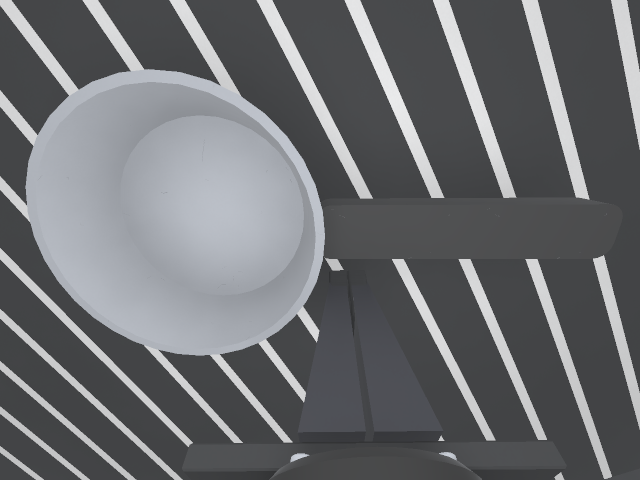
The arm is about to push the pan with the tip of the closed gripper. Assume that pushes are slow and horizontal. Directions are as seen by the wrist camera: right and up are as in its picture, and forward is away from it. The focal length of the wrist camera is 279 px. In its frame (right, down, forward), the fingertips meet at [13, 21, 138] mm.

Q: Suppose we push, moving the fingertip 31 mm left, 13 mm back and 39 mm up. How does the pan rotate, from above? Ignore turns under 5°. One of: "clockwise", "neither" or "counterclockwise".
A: counterclockwise

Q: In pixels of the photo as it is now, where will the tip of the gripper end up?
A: [281, 199]

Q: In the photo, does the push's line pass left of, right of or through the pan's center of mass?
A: Right of it
